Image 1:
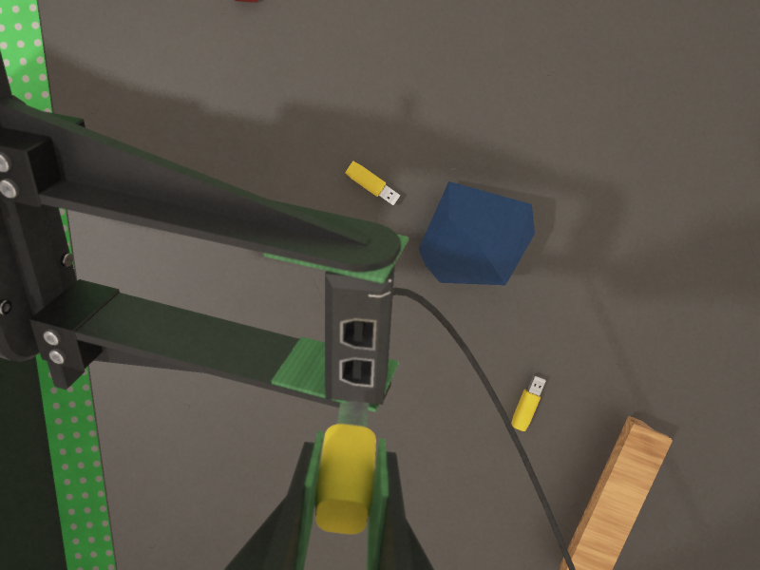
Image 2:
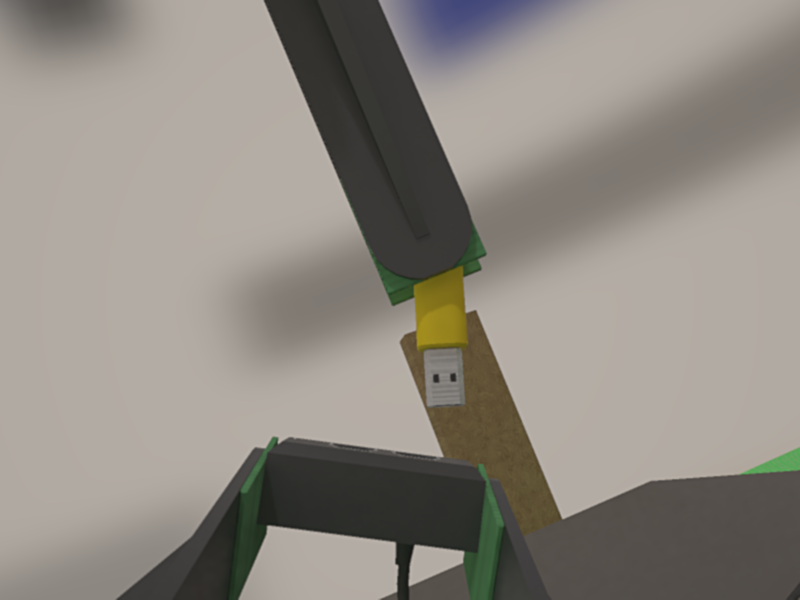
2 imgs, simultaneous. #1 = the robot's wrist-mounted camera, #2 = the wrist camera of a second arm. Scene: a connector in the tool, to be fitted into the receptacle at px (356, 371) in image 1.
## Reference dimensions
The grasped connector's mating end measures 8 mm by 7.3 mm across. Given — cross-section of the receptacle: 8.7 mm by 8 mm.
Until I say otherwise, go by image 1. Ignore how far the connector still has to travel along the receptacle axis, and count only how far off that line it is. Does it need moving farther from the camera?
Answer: No.
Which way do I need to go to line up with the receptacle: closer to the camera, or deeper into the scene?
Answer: Closer to the camera.
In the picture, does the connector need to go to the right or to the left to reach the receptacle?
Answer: It needs to go to the left.
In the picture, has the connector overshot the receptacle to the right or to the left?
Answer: It has overshot to the right.
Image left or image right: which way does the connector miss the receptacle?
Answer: Image right
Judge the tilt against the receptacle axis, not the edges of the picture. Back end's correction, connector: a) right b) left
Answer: b
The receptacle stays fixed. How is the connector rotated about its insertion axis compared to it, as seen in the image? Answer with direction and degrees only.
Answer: clockwise 4 degrees
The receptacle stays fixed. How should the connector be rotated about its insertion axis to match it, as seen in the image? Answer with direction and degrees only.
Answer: counterclockwise 4 degrees
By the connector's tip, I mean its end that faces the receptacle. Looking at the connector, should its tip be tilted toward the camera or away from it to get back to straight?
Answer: toward
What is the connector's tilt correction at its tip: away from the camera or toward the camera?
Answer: The tip needs 11° toward the camera.
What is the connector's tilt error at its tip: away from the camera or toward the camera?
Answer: The tip is off by 11° away from the camera.
